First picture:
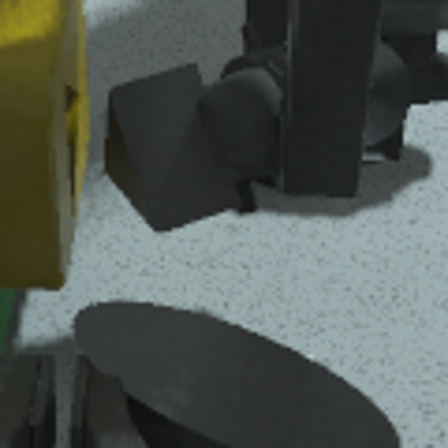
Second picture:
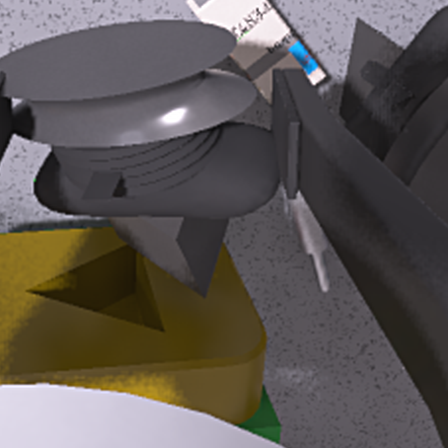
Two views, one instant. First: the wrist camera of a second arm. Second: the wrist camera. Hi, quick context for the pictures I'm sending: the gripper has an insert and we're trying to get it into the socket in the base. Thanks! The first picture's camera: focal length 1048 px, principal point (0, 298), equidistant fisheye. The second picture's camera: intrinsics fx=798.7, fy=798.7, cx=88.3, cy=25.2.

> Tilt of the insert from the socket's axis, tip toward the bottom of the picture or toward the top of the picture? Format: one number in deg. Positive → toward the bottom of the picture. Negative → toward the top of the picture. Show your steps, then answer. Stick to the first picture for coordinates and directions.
Tip at (121, 165)
30 mm back along its center line: (250, 123)
If it were straight, that would be at (266, 167)
The difference has a component of 43.8 px toward the top of the picture
At about 4.79 px/mm, that's 43.8 / 4.79 = 9.1 mm
Its tail end leans asin(9.1 / 30) = 18° that way, so its tip points toward the bottom of the picture
So: 18
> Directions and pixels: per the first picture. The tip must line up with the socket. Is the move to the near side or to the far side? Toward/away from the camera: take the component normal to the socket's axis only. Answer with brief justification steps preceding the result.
The first picture: tip at (121, 165), socket at (72, 132)
The second picture: tip at (187, 243), socket at (108, 285)
Let g be the gap along the axis, d the offset away from the first picture's camera, and s the offset downward in the first picture
s ≈ 6.8 mm
In the first picture it looks 10.0 mm out along the axis: 1.0 g + 0.1 d = 10.0
In the second picture it looks 18.0 mm across the axis (right is positive): -0.94 d + 0.35 s = 18.0
Solving: g = 11.7 mm, d = -16.6 mm
So: far side
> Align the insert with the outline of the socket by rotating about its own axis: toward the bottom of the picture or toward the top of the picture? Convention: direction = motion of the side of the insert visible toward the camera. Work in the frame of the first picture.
down
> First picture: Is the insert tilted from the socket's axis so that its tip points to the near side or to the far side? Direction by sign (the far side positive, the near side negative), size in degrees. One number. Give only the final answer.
-18
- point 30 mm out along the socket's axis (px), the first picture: (208, 134)
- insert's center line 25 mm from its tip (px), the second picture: (149, 165)
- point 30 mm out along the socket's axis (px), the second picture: (110, 172)
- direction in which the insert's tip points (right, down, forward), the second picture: [0.38, 0.80, 0.46]
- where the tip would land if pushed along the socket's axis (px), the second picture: (185, 285)
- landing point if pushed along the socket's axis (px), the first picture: (64, 164)
